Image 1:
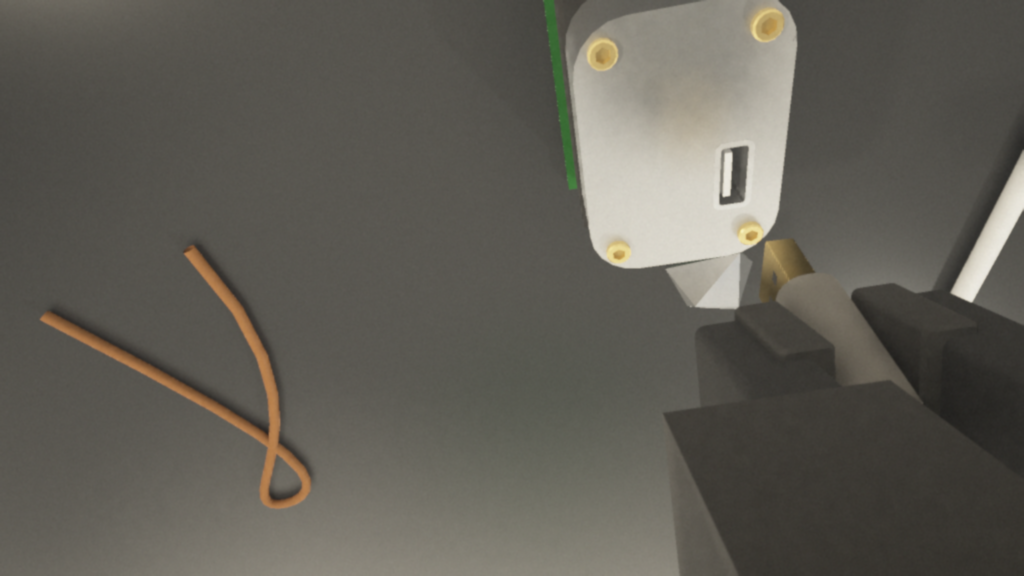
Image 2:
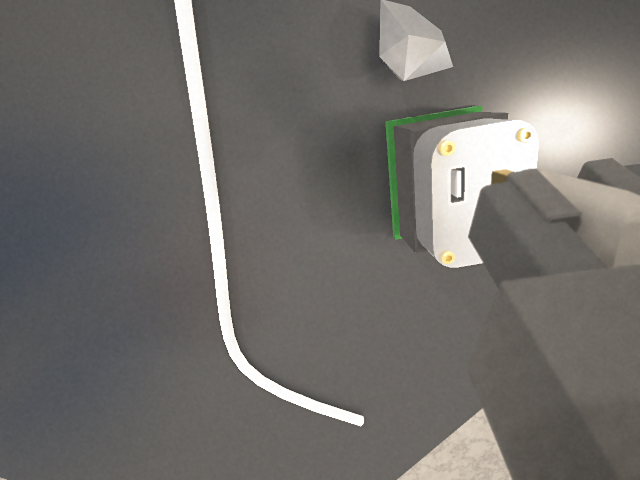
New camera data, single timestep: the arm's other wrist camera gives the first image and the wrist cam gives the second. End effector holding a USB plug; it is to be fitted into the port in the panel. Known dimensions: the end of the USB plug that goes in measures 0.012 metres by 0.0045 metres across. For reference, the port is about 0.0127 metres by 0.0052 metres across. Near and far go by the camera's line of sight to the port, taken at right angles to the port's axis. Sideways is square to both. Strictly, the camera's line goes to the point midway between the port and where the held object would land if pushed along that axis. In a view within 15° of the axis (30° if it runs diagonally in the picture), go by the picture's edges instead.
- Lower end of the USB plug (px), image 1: (775, 268)
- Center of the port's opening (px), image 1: (733, 176)
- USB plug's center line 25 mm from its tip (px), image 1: (837, 377)
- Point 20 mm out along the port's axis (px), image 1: (767, 232)
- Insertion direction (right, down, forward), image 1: [0.00, -0.62, 0.78]
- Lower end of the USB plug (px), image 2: (497, 189)
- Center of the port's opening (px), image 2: (457, 185)
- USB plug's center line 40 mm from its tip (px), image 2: (620, 239)
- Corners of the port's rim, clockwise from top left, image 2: (450, 169), (465, 166), (464, 200), (450, 203)
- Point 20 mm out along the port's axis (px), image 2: (487, 199)
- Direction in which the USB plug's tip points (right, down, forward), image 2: [-0.07, -0.38, 0.92]
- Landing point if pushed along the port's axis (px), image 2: (457, 174)
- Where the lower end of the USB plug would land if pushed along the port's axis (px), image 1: (732, 194)
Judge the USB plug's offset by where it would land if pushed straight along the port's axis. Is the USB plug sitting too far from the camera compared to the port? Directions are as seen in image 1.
Yes
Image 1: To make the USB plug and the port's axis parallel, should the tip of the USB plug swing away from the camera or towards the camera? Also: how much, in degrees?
0°
